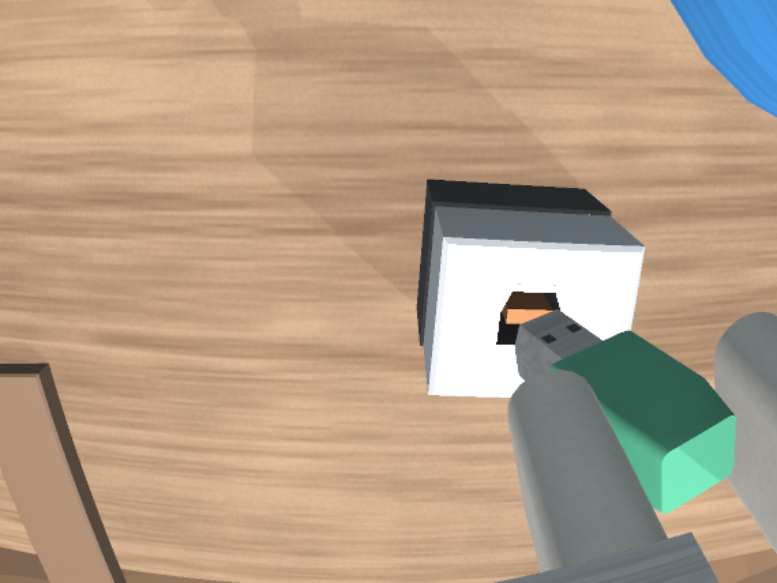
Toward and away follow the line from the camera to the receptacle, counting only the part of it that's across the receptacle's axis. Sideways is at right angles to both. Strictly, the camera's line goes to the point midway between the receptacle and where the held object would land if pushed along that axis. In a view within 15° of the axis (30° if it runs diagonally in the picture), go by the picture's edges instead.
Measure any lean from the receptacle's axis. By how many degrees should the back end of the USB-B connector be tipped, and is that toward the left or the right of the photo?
16°, toward the left.

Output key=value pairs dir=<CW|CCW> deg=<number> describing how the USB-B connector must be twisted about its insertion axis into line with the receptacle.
dir=CW deg=17

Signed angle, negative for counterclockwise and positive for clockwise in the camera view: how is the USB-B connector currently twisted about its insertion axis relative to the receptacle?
-17°

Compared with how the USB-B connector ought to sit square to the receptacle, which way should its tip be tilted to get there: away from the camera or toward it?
Away from the camera

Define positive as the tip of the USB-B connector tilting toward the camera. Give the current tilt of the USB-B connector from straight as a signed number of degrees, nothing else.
10

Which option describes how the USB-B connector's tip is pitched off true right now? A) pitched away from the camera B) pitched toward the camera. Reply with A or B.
B
